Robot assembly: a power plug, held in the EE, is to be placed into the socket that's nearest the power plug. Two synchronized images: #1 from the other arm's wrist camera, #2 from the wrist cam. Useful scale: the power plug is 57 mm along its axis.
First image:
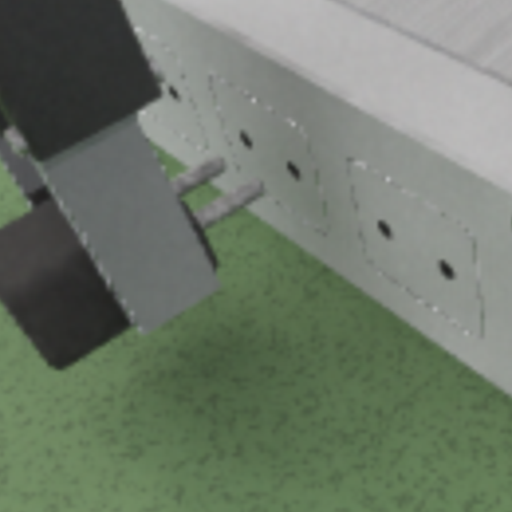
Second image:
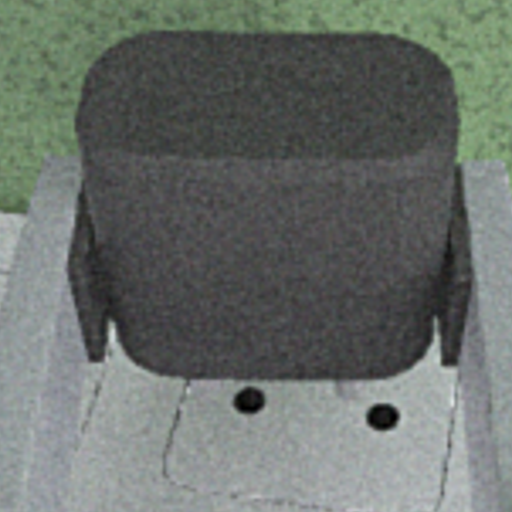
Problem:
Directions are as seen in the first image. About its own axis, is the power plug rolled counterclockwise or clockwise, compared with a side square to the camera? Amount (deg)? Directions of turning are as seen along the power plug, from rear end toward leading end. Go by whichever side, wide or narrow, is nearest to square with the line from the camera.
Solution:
clockwise, 26 degrees
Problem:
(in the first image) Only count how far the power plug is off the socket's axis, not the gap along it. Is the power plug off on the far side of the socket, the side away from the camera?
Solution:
No
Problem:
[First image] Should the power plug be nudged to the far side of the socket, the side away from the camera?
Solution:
Yes
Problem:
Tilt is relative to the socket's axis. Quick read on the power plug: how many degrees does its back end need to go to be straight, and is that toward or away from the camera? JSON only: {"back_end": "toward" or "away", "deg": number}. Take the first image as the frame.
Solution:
{"back_end": "toward", "deg": 5}
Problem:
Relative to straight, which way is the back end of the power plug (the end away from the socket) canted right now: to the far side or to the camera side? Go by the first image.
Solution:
Far side
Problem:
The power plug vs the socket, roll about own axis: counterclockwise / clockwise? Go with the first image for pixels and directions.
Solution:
counterclockwise
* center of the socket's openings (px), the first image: (269, 155)
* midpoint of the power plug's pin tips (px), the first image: (241, 173)
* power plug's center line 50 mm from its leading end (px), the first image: (39, 292)
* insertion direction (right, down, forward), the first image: [0.71, -0.56, 0.42]
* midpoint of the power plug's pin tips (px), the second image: (278, 388)
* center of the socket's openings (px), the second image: (315, 409)
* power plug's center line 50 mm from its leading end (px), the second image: (268, 140)
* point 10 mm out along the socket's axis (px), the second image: (309, 376)
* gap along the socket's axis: 10 mm
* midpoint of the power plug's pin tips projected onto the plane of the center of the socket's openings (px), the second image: (285, 421)
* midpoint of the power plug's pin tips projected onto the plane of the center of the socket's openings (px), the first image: (276, 152)
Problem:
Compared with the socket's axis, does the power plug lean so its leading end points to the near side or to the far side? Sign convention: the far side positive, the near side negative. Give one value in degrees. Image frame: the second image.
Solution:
-1
